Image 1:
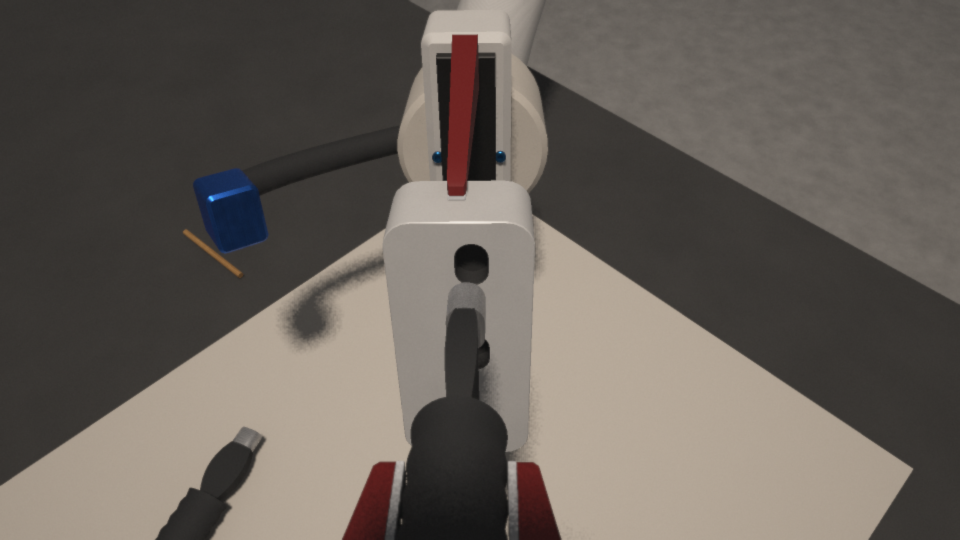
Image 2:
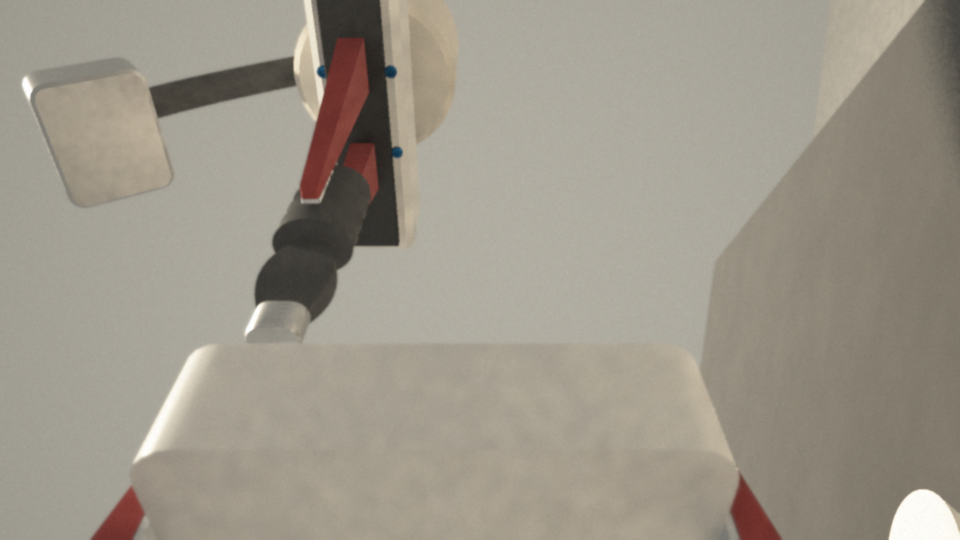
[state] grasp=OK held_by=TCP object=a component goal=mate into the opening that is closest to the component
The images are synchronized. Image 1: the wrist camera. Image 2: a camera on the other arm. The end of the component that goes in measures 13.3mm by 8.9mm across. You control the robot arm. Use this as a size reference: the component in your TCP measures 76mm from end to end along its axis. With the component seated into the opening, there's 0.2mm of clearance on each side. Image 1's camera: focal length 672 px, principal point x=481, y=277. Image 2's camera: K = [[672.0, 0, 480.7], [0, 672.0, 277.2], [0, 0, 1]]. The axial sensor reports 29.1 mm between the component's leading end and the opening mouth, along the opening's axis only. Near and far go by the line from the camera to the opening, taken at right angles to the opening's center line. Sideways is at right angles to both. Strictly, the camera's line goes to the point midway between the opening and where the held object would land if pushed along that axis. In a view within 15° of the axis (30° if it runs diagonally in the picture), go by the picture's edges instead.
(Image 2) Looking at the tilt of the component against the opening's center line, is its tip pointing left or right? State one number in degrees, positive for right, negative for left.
-1
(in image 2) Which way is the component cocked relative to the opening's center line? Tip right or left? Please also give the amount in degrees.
Left, 1 degree
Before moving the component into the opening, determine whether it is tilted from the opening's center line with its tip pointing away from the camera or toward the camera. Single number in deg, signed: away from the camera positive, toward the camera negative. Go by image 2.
1
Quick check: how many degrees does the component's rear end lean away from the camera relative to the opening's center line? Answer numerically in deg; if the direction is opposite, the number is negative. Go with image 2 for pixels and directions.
-1
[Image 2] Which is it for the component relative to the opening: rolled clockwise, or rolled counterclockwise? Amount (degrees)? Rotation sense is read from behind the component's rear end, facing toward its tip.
0 degrees
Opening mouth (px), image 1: x=471, y=265
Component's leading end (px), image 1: x=467, y=303
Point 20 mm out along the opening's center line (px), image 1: x=469, y=308
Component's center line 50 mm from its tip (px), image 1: x=456, y=477
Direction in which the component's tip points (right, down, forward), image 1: [0.02, -0.60, 0.80]
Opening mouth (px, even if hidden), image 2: x=279, y=437
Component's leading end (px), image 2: x=272, y=341
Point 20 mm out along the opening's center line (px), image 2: x=301, y=368
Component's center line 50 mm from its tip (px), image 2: x=319, y=230
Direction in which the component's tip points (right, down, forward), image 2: [-0.03, 0.58, -0.82]
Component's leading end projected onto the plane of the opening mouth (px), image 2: x=235, y=437
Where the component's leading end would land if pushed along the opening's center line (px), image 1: x=470, y=238
